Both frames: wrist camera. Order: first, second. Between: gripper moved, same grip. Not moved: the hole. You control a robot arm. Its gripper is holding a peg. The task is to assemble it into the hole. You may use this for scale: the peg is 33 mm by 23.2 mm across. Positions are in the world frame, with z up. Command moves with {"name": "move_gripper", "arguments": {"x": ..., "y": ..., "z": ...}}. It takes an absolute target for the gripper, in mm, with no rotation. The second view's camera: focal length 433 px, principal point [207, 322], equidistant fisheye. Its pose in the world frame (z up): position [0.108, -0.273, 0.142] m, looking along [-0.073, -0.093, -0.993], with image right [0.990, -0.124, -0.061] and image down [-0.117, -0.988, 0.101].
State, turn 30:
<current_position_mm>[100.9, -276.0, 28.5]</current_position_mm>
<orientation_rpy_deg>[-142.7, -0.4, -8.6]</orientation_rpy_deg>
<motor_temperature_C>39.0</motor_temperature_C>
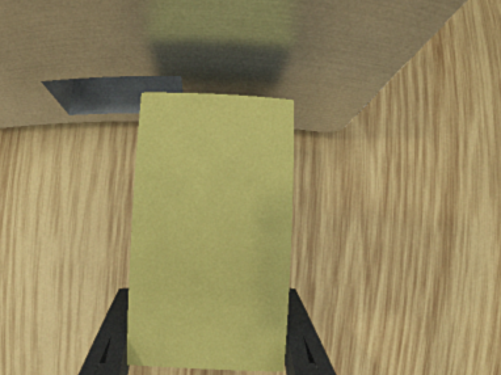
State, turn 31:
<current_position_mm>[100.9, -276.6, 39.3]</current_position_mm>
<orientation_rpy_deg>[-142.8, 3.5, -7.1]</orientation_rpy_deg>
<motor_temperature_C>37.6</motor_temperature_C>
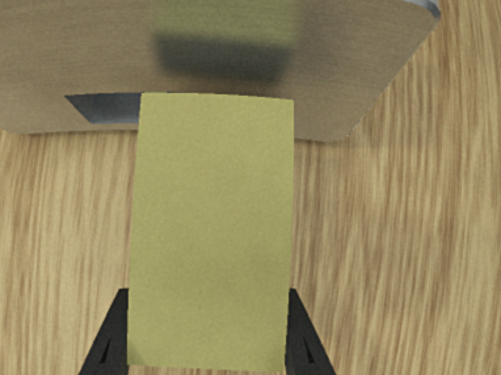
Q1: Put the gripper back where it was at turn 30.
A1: {"name": "move_gripper", "arguments": {"x": 100.9, "y": -276.0, "z": 28.5}}
